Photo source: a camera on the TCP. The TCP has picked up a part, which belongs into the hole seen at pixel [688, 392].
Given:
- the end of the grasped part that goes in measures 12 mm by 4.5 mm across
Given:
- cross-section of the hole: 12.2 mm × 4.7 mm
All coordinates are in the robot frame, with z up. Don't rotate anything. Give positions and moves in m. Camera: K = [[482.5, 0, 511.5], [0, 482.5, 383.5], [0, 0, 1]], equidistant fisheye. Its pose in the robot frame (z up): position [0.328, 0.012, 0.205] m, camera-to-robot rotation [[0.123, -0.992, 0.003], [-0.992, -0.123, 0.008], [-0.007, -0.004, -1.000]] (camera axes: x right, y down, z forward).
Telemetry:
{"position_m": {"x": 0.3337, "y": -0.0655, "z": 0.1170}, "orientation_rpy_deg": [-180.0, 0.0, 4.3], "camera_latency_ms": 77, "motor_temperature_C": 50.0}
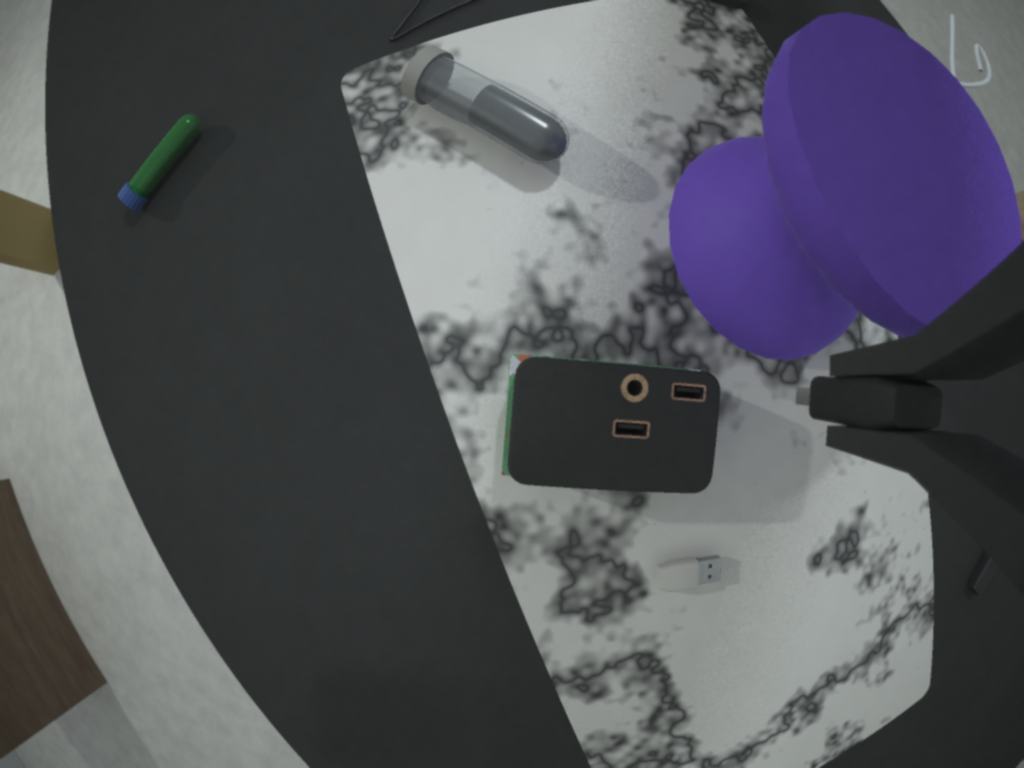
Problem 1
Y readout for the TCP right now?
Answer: -0.0655
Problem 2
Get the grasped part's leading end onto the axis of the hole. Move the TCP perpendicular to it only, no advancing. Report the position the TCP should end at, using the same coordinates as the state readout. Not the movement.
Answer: {"x": 0.3324, "y": -0.0511, "z": 0.1170}
